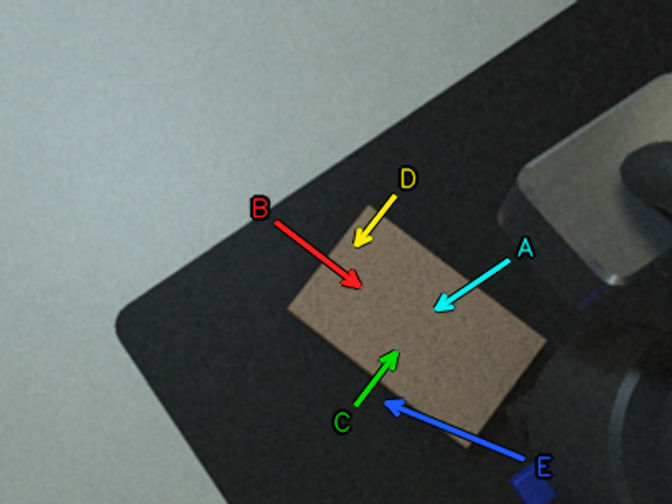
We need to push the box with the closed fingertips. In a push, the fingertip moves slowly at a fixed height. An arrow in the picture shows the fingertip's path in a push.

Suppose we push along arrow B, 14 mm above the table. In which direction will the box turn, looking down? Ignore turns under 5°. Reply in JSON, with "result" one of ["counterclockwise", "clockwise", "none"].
{"result": "none"}
